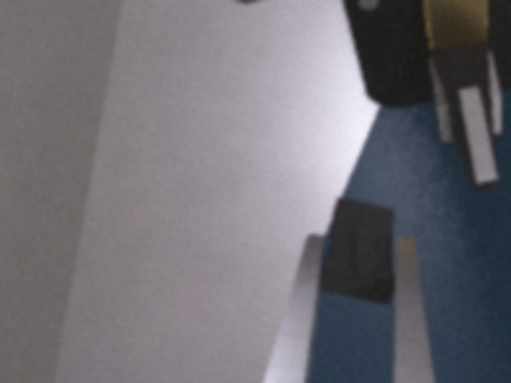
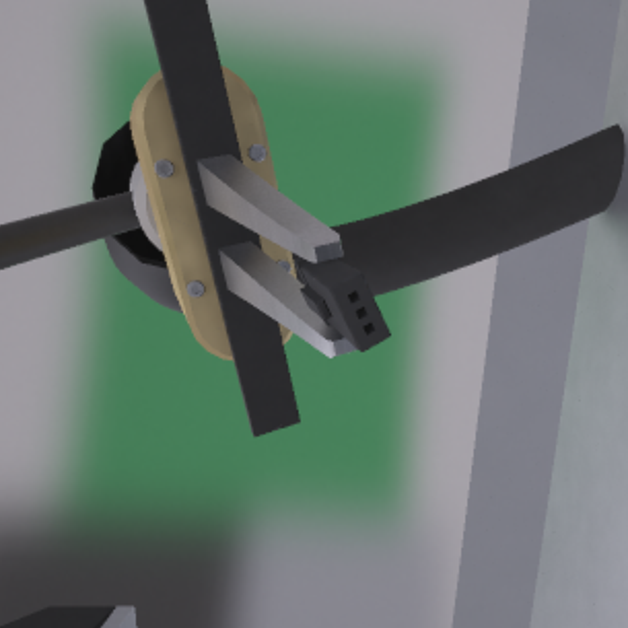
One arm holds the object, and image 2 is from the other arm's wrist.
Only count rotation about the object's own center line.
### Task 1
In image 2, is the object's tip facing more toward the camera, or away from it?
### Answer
Toward
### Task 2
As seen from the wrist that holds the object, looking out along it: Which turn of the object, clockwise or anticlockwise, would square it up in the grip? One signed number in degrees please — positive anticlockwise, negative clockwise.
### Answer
15
